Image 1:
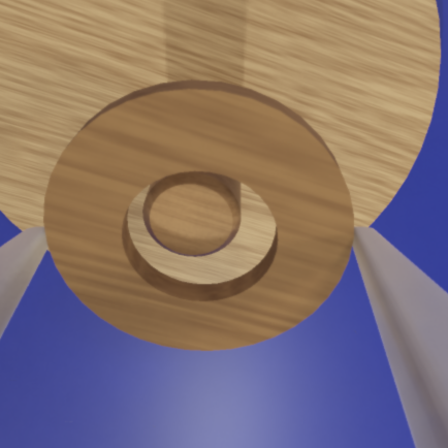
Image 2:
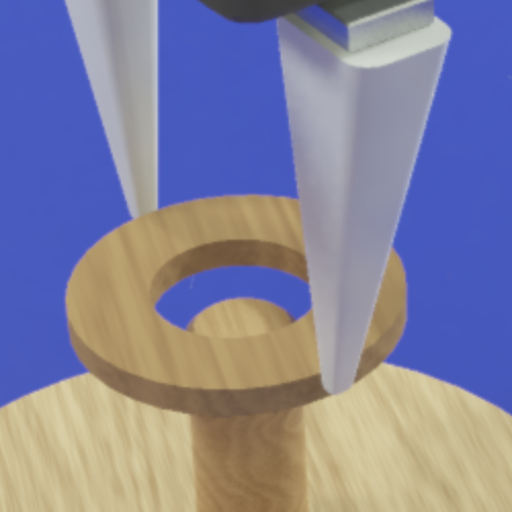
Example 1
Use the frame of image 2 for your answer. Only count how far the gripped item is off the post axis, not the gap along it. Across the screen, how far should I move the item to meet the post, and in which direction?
0.7 mm to the right
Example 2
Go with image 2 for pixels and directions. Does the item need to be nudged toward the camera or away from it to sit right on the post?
Toward it
